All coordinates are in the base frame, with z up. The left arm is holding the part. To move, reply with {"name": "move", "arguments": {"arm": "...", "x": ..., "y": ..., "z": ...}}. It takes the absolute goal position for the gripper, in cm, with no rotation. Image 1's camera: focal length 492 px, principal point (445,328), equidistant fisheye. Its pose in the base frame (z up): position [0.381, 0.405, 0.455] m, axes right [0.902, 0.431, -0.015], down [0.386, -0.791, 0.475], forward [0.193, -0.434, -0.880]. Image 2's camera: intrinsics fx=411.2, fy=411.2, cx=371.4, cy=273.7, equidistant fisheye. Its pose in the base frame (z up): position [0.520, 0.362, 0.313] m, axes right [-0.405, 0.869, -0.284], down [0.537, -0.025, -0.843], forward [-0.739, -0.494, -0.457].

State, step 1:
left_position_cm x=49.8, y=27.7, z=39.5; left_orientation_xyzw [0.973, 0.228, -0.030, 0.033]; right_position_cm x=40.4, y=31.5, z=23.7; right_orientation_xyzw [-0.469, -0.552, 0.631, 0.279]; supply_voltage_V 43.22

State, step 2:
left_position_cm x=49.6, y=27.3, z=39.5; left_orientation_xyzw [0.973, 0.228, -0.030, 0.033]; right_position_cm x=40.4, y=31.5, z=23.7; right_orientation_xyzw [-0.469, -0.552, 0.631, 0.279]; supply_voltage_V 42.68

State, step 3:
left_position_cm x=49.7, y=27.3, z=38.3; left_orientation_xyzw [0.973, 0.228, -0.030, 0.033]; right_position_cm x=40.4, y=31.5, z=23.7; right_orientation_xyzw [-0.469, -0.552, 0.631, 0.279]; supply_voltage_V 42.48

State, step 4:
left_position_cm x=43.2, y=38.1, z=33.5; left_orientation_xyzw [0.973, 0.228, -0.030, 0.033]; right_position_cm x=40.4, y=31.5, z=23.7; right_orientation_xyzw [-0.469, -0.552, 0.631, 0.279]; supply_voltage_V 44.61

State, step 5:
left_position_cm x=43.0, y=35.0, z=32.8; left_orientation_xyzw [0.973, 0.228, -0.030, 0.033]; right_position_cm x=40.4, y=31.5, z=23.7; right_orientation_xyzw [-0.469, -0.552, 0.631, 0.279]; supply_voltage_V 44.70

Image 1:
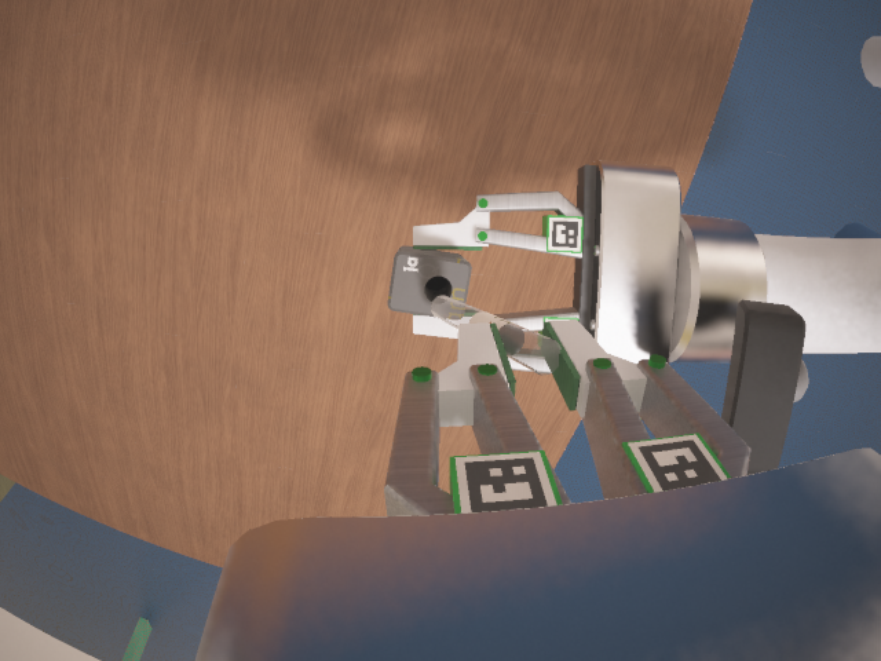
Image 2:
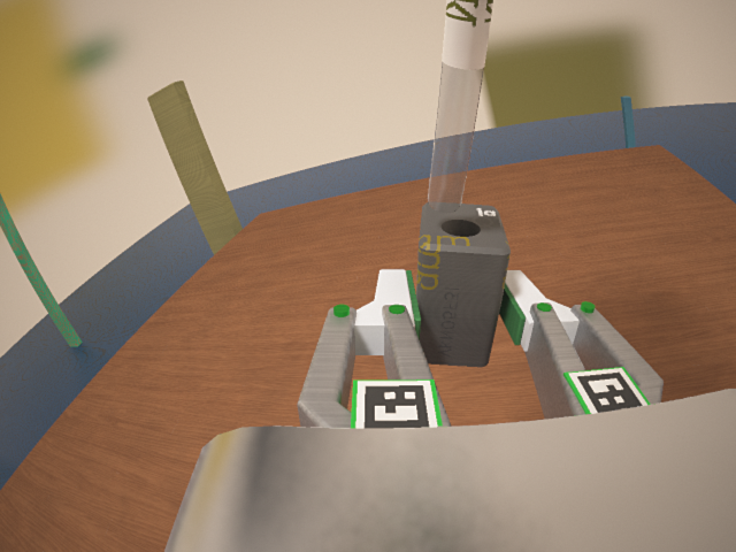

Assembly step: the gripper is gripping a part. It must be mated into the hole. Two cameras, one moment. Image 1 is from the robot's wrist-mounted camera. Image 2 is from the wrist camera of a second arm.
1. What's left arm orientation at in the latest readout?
[0.973, 0.228, -0.030, 0.033]

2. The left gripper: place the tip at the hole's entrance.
{"name": "move", "arguments": {"arm": "left", "x": 42.7, "y": 35.2, "z": 31.9}}

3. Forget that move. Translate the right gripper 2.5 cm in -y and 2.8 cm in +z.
{"name": "move", "arguments": {"arm": "right", "x": 40.4, "y": 29.0, "z": 26.5}}
